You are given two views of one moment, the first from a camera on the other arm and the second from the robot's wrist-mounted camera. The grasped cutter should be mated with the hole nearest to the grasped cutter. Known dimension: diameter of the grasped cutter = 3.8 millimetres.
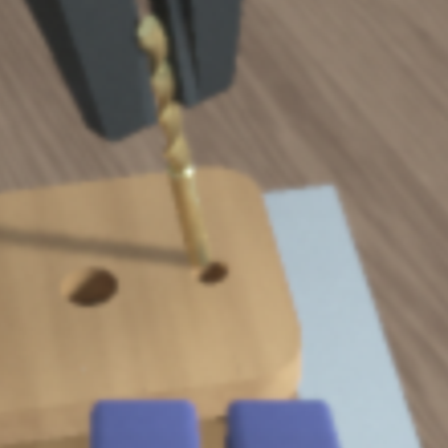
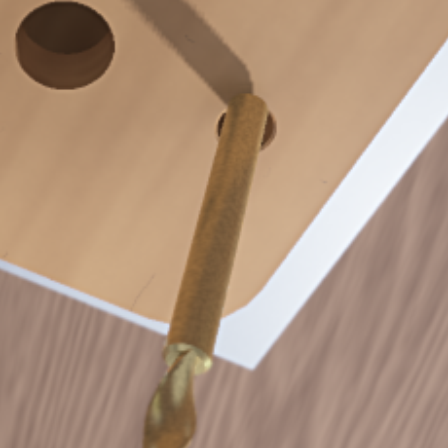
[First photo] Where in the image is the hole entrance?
(210, 271)

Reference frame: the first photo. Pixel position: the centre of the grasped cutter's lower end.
(199, 258)

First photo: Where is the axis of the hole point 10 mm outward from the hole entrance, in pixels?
(208, 225)

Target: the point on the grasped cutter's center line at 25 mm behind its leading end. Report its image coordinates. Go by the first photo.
(182, 181)

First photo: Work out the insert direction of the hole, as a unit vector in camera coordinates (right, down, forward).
[0.05, 0.67, 0.74]

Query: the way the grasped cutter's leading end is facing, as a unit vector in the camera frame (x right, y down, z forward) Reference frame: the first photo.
[0.13, 0.37, 0.92]

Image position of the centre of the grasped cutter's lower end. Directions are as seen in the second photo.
(248, 105)

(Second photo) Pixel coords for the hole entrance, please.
(245, 129)

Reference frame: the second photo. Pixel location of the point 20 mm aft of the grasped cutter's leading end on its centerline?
(208, 267)

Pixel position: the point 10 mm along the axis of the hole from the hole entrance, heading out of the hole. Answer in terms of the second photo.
(258, 187)

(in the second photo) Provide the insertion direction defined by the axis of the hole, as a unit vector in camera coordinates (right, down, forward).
[-0.01, -0.47, 0.88]

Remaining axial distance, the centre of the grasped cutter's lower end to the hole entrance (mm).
1 mm

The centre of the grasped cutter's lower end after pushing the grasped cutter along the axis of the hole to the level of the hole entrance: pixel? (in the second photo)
(248, 102)

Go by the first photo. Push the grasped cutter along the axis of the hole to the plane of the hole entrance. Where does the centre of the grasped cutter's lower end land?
(199, 261)

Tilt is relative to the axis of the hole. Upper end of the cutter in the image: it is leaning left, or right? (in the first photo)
left

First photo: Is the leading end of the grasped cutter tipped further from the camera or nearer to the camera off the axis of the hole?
further

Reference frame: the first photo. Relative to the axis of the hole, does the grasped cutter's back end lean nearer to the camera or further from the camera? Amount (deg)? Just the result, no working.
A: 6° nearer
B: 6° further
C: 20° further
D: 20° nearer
D

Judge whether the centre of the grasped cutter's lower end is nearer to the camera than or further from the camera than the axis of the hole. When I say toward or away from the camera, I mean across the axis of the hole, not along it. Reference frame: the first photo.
further
